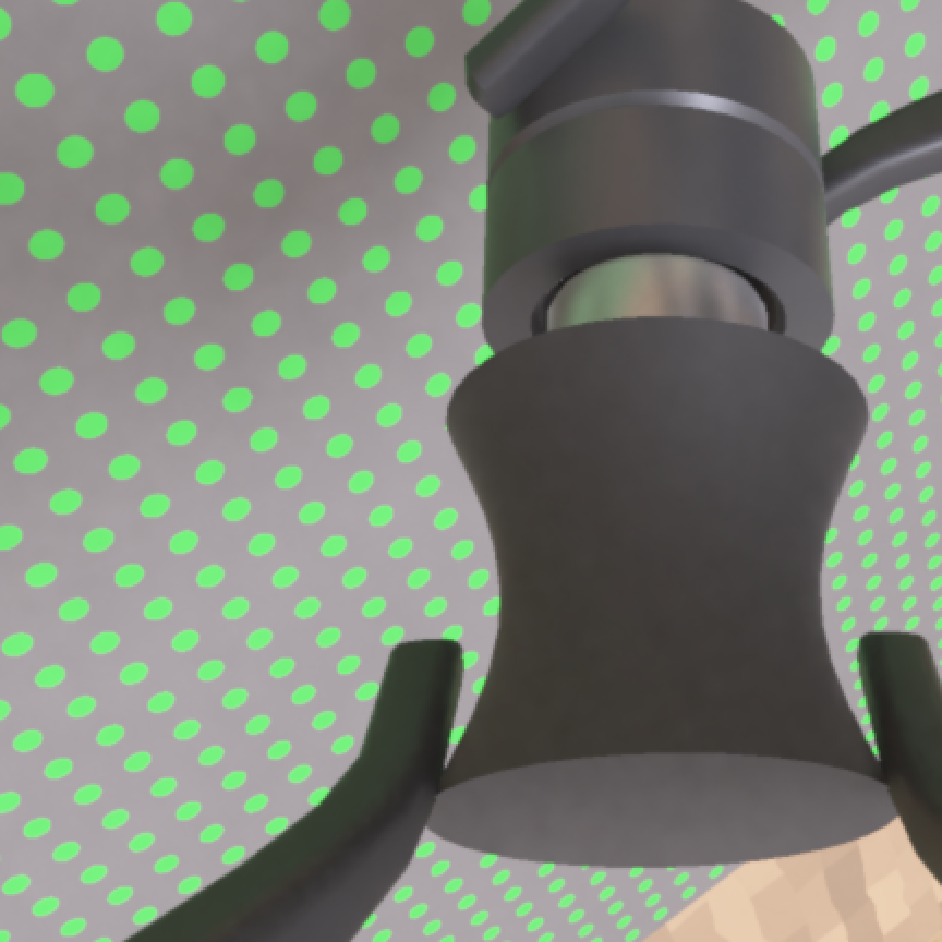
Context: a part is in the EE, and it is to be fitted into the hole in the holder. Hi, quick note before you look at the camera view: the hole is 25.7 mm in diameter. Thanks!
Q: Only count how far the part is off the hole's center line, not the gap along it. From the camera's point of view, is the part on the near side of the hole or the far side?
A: The near side.
